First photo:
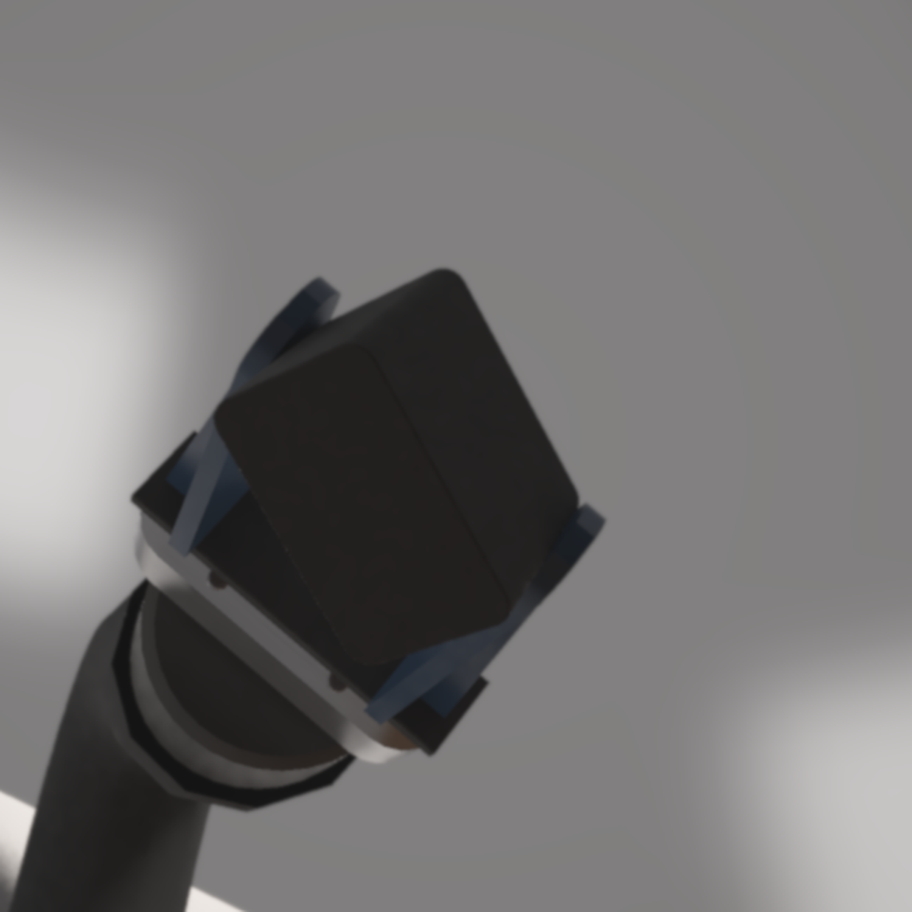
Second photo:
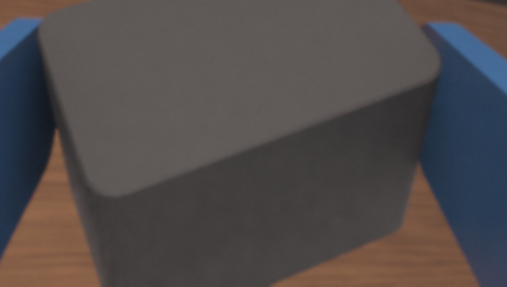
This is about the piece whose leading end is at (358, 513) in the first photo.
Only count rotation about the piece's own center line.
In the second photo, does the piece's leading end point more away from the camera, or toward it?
Away
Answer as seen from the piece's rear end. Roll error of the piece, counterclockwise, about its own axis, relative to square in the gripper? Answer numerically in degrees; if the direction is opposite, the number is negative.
+24
